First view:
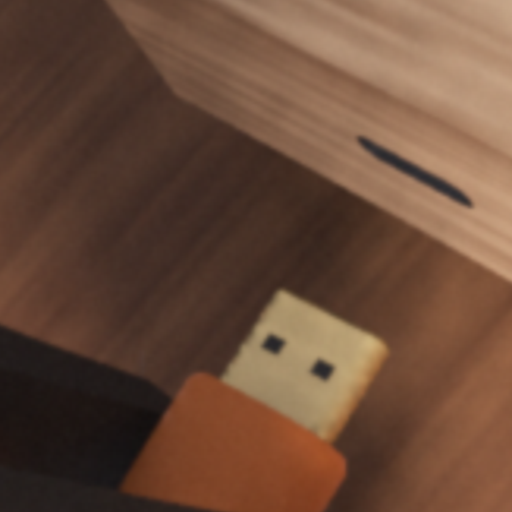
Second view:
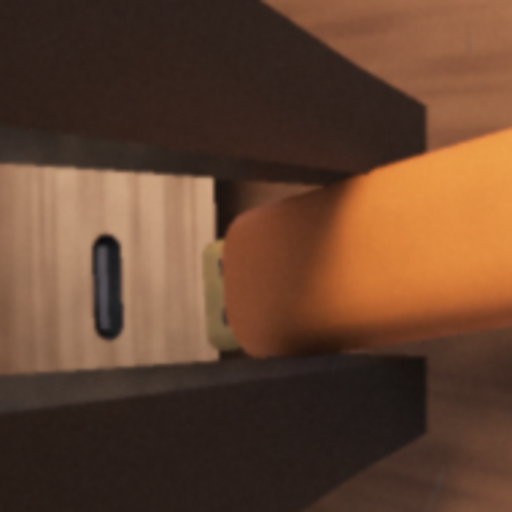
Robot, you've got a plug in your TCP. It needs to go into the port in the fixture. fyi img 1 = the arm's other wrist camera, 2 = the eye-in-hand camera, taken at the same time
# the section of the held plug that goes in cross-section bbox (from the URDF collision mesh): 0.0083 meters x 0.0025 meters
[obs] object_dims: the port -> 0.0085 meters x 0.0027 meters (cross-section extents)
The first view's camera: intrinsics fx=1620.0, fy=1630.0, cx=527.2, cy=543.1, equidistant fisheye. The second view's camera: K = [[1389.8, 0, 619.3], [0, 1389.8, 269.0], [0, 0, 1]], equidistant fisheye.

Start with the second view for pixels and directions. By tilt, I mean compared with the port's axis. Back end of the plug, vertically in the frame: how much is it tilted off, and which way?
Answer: 4°, up
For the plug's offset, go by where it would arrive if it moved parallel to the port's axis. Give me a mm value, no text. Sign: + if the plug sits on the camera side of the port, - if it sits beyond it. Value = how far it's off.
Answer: -4.9
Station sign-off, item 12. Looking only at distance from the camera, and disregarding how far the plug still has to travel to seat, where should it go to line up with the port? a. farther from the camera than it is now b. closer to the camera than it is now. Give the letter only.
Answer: b
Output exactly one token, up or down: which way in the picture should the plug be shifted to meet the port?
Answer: up
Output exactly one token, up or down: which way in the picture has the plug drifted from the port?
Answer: down
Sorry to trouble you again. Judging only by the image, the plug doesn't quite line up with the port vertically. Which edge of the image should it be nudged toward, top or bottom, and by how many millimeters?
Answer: Top, 1.6 mm
